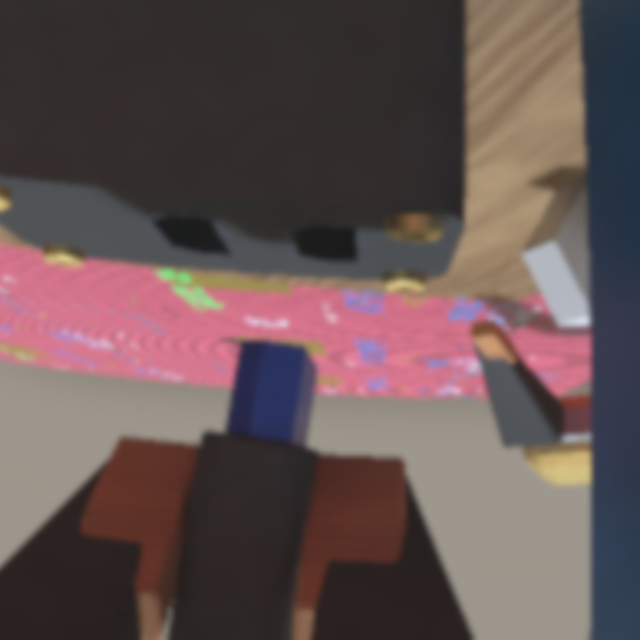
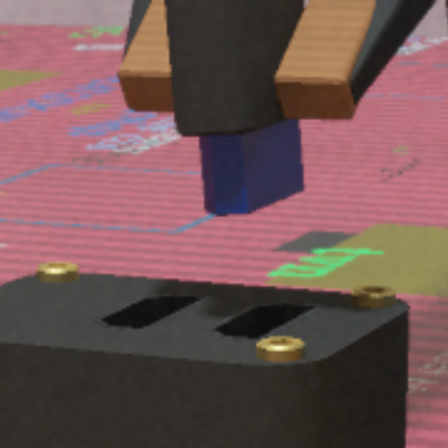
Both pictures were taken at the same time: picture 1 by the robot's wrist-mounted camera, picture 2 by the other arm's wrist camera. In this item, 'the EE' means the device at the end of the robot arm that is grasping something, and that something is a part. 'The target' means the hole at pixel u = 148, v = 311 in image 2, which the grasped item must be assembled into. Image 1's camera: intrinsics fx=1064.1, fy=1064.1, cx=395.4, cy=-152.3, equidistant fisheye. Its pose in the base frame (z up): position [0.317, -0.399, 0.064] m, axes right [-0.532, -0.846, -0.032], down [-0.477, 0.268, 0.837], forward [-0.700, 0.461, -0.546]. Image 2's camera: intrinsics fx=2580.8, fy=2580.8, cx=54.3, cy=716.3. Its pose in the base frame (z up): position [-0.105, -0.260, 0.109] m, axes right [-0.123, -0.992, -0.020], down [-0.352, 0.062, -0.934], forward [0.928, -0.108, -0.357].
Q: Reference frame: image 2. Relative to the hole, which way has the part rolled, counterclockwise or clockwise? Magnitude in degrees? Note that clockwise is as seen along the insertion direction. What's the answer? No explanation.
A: 0.7° counterclockwise
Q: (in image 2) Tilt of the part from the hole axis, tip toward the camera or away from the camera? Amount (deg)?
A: 2.6° toward
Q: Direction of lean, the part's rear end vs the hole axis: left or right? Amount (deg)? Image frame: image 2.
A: 4.8° left
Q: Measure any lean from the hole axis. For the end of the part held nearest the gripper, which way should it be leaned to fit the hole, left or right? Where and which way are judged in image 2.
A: right
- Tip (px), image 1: (281, 351)
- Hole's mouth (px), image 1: (191, 236)
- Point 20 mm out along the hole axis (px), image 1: (176, 402)
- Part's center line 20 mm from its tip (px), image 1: (252, 528)
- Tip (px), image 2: (251, 204)
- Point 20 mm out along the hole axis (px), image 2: (147, 156)
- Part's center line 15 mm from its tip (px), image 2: (242, 85)
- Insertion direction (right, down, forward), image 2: [0.02, 0.93, 0.36]
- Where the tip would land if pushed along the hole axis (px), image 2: (250, 308)
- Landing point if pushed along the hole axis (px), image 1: (288, 232)
